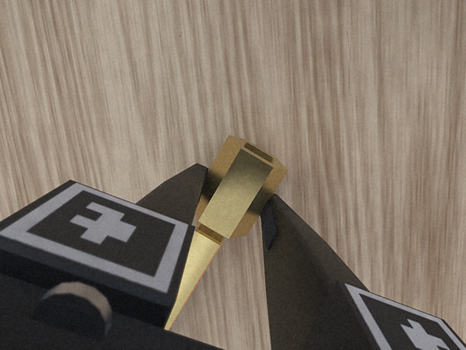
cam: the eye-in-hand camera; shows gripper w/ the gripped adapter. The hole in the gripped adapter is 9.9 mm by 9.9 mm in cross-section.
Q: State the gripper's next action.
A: It's lined up and straight, so push it straight on.
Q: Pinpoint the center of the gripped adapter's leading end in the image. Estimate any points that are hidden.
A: (218, 219)
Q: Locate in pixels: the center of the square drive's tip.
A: (211, 230)
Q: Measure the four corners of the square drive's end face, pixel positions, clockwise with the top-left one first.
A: (203, 219), (224, 232), (220, 242), (197, 229)
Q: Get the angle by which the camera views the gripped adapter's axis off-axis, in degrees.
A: 67.2 degrees
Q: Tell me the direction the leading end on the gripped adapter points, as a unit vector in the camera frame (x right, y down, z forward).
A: [-0.49, 0.83, 0.26]
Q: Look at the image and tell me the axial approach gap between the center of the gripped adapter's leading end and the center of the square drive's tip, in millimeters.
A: 4.3 mm
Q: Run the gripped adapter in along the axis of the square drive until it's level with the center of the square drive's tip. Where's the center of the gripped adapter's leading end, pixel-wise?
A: (211, 230)
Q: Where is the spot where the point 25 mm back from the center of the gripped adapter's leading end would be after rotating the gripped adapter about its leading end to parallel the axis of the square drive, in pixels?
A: (258, 153)
